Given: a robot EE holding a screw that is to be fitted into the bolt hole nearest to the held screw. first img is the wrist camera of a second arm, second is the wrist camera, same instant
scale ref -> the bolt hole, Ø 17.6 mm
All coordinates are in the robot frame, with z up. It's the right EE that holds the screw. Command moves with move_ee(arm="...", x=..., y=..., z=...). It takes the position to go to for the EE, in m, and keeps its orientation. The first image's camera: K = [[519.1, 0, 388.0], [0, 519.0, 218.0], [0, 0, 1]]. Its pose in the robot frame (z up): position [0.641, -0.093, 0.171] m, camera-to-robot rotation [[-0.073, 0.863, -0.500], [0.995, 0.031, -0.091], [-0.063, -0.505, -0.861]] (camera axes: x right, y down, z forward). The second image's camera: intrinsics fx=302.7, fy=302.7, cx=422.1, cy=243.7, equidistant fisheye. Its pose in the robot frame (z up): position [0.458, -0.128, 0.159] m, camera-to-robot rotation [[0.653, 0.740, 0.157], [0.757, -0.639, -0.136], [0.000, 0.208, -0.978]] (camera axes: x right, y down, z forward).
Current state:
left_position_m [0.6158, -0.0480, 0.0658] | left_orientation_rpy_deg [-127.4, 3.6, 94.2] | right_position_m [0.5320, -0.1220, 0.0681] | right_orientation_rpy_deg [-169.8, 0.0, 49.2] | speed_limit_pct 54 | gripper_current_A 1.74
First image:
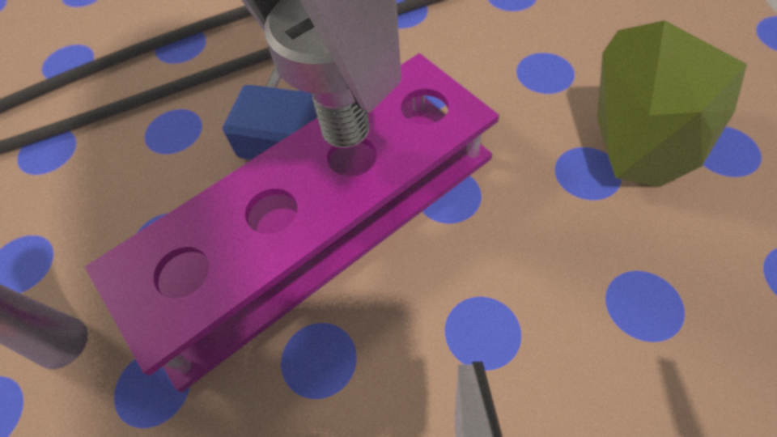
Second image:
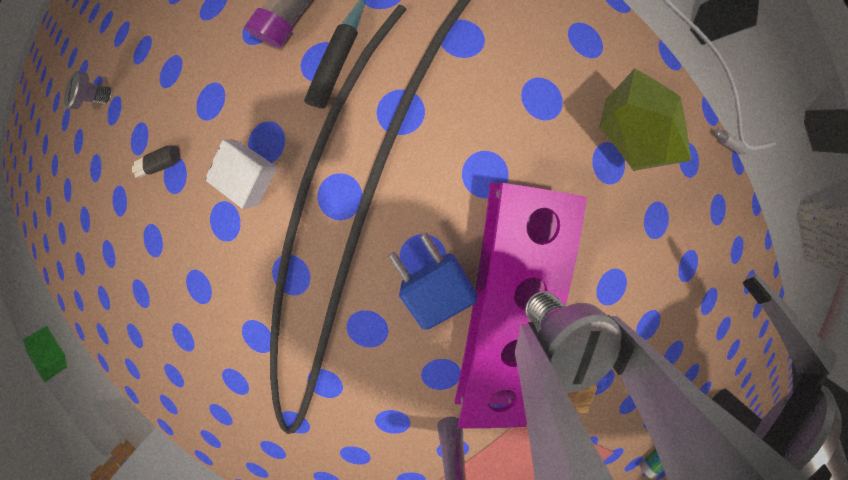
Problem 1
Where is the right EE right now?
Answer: [0.5320, -0.1220, 0.0681]

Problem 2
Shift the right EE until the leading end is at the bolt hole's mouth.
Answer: move_ee(arm="right", x=0.5317, y=-0.1218, z=0.0540)
